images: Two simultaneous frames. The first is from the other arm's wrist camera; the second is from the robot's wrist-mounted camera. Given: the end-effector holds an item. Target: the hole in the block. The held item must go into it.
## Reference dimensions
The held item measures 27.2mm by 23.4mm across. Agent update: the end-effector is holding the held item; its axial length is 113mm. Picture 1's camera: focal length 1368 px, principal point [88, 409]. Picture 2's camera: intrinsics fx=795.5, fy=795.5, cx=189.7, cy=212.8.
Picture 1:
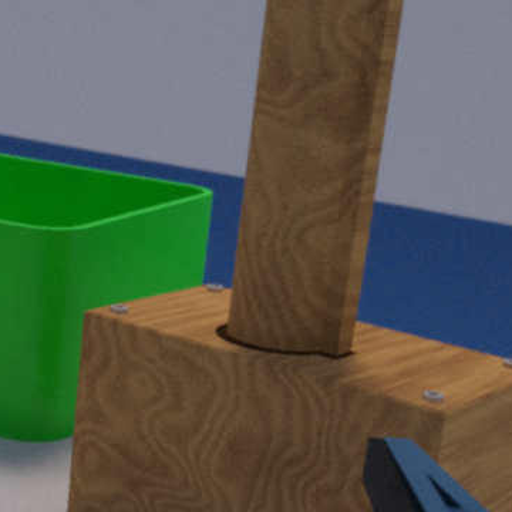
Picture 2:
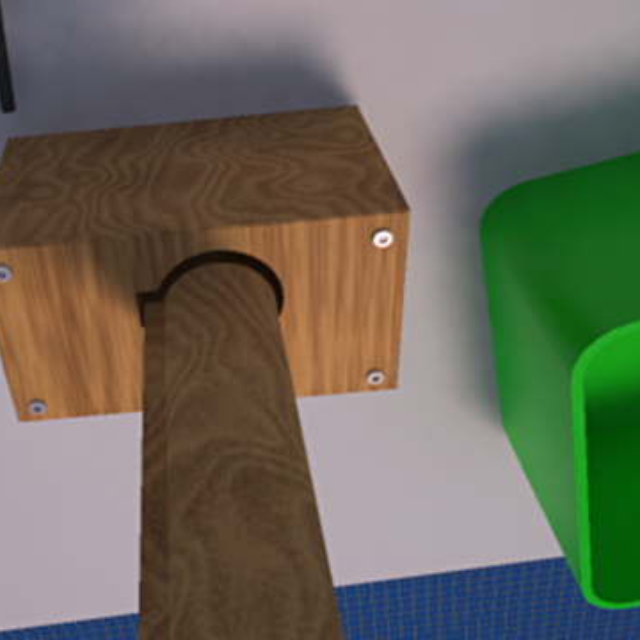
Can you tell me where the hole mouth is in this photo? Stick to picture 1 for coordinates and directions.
[277, 337]
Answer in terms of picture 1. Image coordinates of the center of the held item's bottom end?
[281, 336]
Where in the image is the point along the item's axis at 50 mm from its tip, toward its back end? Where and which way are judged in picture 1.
[312, 99]
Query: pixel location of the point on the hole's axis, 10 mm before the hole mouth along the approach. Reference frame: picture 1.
[283, 292]
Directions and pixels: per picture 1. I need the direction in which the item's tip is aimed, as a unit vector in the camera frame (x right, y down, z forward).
[-0.08, 0.95, 0.31]
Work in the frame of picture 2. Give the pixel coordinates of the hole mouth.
[220, 302]
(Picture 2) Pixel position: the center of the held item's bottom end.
[219, 308]
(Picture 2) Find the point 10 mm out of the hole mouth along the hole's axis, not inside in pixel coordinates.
[223, 334]
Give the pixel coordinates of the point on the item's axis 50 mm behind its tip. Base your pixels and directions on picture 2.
[241, 512]
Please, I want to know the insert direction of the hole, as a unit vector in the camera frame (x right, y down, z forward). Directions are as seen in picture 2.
[-0.04, -0.53, 0.85]
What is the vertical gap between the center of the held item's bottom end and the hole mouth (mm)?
0.2 mm
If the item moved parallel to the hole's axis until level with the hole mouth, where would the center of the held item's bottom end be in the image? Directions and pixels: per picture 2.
[219, 307]
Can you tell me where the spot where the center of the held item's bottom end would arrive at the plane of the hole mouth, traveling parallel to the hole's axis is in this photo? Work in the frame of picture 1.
[281, 336]
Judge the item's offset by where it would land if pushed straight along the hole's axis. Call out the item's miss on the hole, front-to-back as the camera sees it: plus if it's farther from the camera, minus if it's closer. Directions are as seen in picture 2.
+1.4 mm
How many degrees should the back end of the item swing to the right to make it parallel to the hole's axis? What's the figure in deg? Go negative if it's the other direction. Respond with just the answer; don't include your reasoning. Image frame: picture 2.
0
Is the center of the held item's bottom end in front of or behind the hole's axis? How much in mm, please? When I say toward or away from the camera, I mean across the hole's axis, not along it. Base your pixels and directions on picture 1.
behind, 1.1 mm
